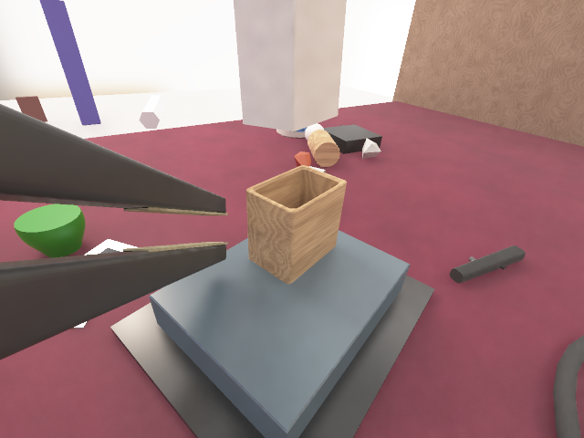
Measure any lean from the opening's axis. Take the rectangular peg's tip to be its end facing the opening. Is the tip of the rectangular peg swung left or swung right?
It's swung right.
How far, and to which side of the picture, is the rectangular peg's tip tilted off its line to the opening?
3° to the right
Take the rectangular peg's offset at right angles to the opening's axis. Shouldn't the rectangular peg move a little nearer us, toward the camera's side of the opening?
No
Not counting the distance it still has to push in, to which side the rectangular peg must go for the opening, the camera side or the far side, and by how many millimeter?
To the far side, 9 mm.
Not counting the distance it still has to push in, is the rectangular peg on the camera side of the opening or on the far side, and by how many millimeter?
On the camera side, 9 mm.
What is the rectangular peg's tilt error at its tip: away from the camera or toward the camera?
The tip is off by 4° toward the camera.
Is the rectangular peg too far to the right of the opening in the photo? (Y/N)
N
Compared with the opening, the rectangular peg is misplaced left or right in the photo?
Left
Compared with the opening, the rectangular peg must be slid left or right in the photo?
Right
